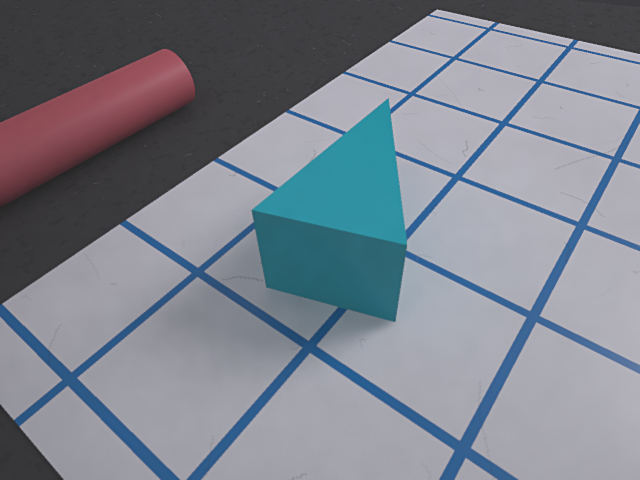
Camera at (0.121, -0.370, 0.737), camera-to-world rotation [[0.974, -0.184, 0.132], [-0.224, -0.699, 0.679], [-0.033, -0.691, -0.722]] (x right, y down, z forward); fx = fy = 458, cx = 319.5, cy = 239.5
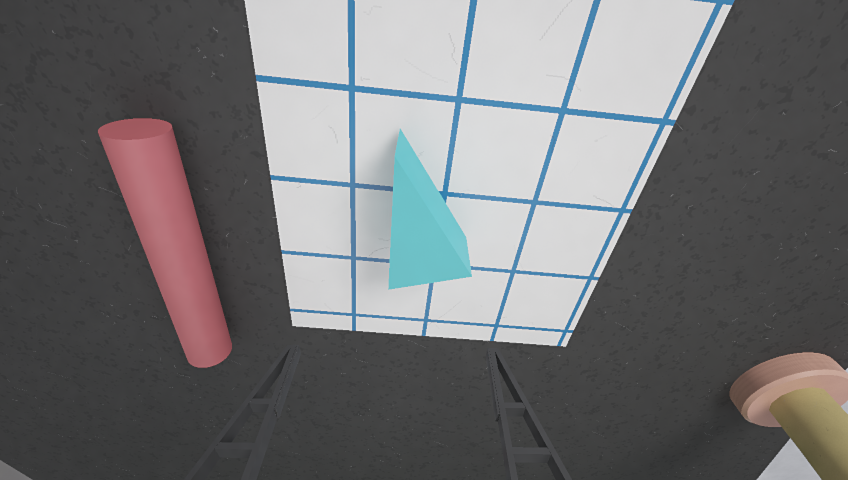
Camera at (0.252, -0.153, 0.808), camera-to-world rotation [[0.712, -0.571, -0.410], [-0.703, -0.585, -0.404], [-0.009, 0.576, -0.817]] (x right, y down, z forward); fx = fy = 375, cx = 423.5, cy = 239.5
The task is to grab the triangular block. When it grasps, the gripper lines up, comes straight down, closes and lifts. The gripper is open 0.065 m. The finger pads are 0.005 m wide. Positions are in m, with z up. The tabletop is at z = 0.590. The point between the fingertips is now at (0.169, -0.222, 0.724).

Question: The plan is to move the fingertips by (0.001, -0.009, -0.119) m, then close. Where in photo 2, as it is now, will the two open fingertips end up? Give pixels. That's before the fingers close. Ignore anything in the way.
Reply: (366, 198) and (472, 199)

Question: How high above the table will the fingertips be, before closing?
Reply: 0.015 m

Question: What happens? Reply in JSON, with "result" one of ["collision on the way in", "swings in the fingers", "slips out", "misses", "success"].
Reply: {"result": "success"}

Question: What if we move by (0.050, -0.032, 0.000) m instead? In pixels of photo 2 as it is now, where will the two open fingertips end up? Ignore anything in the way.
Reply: (467, 326) and (665, 329)

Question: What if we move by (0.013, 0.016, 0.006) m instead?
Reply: (273, 321) and (486, 325)

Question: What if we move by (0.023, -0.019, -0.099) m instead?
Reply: (401, 202) and (517, 204)

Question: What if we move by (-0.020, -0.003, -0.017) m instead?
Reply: (290, 340) and (448, 343)
